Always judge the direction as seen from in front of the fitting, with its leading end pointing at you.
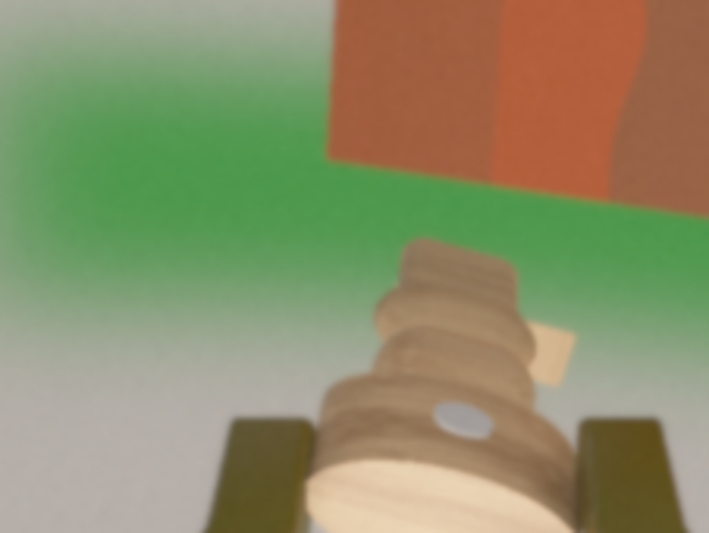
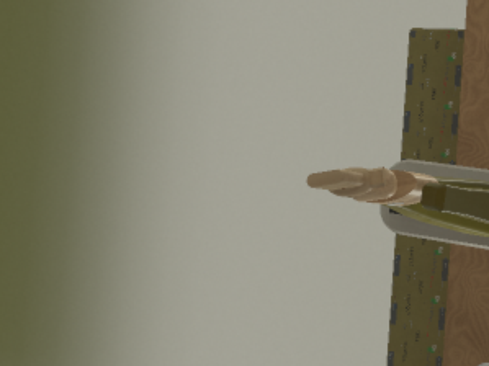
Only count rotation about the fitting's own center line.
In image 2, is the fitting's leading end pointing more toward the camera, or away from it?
toward
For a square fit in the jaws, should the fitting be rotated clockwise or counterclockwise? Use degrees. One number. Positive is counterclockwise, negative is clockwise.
-16
